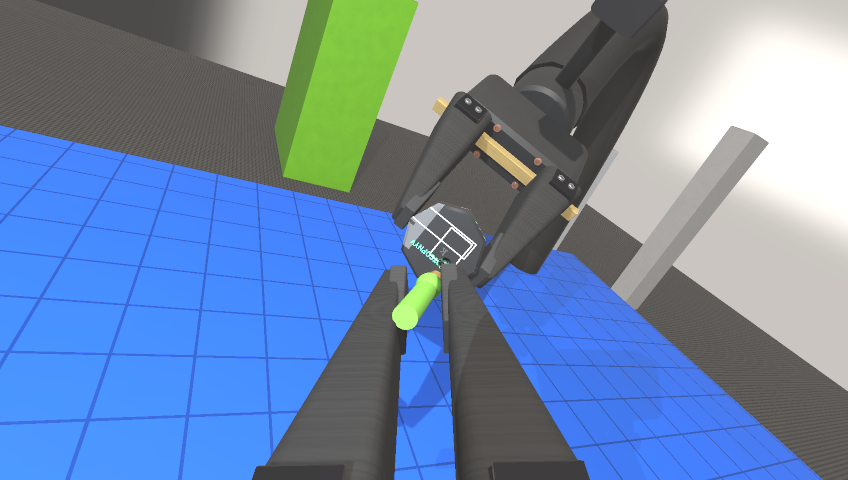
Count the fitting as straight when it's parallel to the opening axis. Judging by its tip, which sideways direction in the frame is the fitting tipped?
Right

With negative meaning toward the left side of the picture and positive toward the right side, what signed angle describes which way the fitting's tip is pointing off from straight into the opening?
+6°

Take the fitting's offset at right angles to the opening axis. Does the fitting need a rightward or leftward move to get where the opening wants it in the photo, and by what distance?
Rightward, 2.1 mm
